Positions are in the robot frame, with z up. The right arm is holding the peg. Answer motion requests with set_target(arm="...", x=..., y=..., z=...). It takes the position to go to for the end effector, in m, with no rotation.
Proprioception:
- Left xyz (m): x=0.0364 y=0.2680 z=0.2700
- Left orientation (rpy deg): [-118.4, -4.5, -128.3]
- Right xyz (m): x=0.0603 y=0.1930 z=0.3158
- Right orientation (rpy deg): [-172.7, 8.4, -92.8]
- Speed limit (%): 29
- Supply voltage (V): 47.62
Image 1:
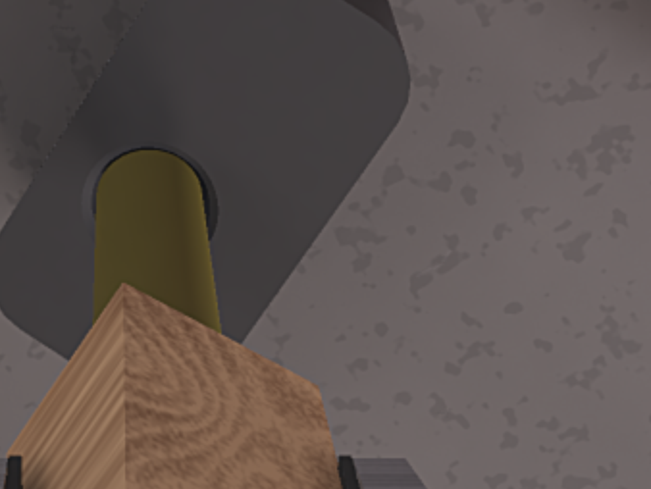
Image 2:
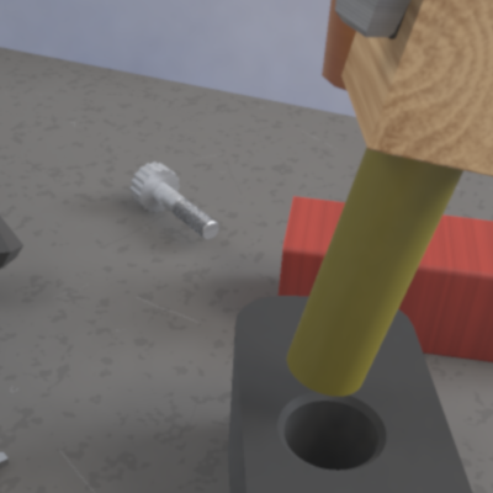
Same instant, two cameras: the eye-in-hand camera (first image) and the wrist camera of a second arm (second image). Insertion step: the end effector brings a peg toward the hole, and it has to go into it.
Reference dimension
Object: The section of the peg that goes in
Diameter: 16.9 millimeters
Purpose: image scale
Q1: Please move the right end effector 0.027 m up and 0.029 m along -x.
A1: set_target(arm="right", x=0.0313, y=0.1930, z=0.3428)
